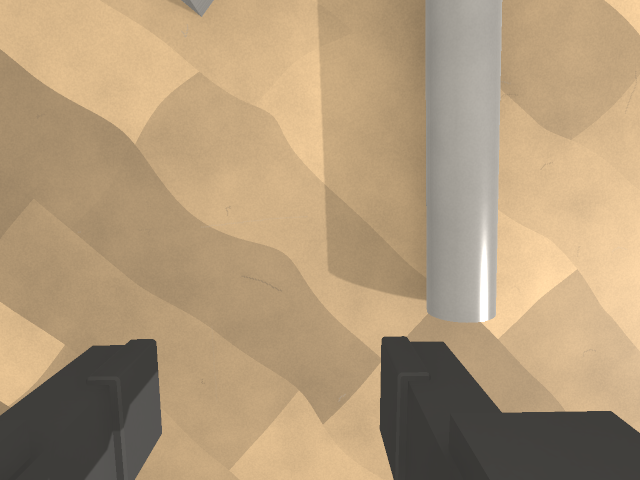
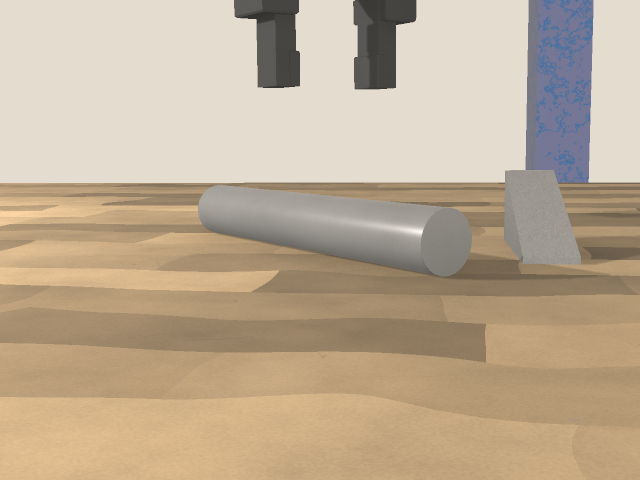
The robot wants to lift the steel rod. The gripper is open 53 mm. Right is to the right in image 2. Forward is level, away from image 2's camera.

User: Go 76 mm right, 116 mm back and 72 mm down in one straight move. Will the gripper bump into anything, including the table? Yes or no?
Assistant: Yes
